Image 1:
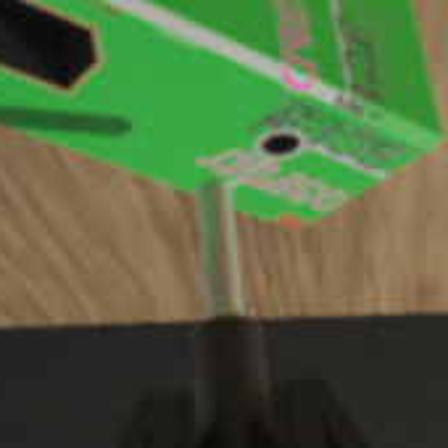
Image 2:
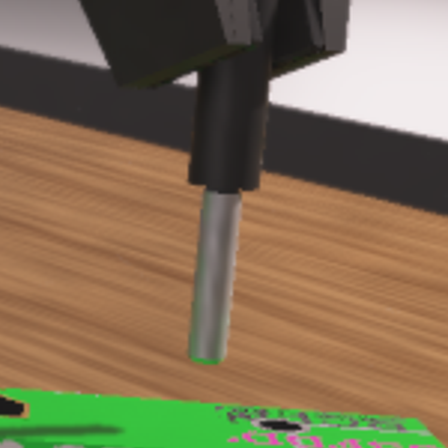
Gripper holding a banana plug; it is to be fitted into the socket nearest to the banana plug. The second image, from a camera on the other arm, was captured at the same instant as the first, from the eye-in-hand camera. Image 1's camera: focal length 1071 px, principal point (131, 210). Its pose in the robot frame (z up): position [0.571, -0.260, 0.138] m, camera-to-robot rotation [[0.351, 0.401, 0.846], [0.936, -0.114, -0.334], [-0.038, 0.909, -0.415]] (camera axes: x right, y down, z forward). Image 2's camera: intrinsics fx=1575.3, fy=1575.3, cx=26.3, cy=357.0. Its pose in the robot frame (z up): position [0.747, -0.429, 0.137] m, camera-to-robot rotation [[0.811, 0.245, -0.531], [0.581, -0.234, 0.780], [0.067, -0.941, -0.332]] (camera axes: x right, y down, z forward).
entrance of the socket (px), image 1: (280, 144)
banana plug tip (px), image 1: (211, 184)
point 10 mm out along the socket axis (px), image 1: (291, 216)
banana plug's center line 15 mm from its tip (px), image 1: (223, 303)
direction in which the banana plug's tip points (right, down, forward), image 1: [-0.04, -0.86, 0.51]
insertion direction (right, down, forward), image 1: [-0.05, -0.85, 0.52]
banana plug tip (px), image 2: (205, 361)
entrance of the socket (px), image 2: (280, 426)
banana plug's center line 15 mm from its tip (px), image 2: (220, 215)
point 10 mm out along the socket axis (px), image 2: (290, 332)
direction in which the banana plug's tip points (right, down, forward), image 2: [-0.07, 0.98, 0.20]
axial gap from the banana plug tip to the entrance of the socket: 7 mm
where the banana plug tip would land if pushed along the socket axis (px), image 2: (199, 426)
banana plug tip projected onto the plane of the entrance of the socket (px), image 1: (206, 134)
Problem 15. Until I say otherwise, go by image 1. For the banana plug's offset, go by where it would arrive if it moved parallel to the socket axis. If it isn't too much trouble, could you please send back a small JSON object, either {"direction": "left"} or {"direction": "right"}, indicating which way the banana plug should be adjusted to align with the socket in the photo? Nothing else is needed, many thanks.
{"direction": "right"}
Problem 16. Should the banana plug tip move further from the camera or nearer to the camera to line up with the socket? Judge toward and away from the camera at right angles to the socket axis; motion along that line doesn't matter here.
further
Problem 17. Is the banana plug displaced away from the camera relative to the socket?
No
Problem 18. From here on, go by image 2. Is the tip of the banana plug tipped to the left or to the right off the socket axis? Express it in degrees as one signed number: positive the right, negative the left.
0
